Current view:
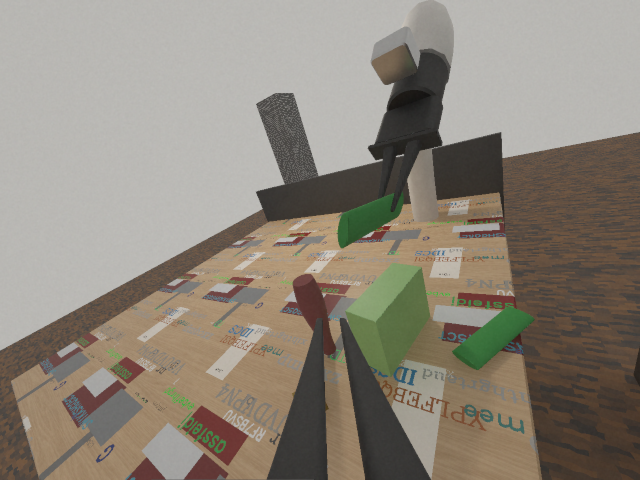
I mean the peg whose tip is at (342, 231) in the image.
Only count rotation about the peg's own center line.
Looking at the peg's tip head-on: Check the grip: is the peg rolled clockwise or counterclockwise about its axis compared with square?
Clockwise
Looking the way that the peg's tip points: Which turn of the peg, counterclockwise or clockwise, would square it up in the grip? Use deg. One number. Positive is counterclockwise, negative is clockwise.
-19
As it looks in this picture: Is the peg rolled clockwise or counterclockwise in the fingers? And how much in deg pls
Clockwise, 19 degrees
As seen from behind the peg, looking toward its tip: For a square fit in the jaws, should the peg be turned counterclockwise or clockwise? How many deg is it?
Clockwise, 19 degrees
